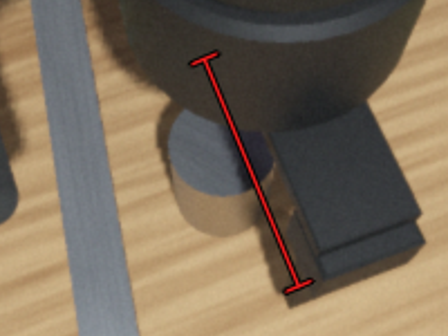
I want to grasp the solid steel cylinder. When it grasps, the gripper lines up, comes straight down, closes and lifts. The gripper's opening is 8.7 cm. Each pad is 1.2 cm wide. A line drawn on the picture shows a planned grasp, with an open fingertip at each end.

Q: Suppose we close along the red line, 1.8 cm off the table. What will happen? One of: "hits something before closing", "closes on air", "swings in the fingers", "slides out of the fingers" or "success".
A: success
